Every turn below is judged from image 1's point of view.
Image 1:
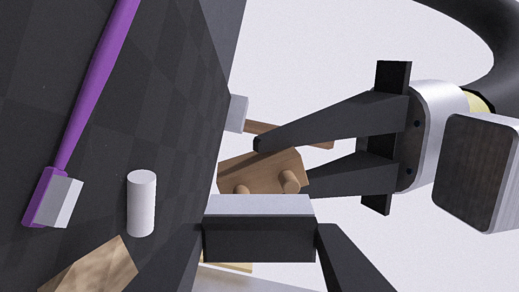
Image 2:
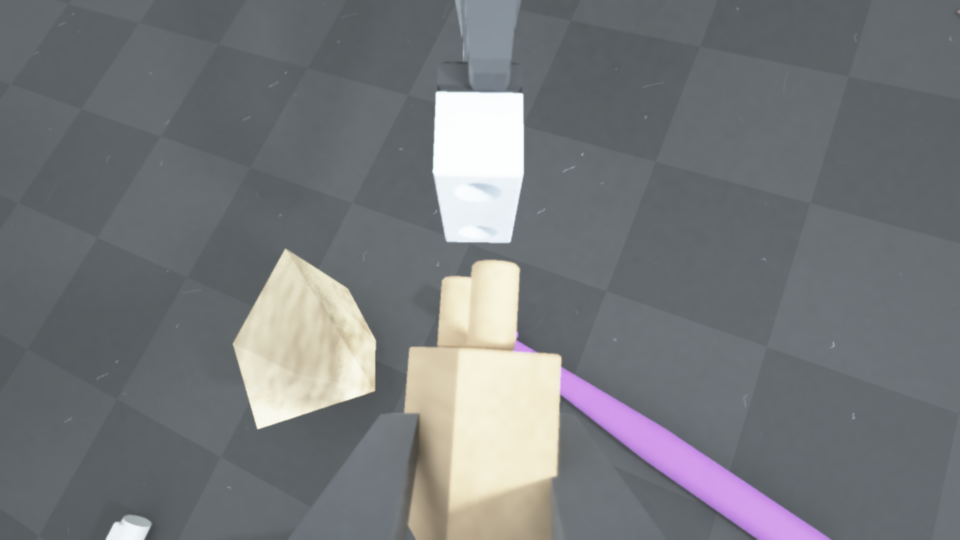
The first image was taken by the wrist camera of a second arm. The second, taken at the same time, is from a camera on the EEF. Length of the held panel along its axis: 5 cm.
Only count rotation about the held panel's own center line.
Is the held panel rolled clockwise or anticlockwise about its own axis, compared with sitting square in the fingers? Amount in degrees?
anticlockwise, 17°
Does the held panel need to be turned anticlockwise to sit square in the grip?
no
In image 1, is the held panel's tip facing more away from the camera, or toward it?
toward
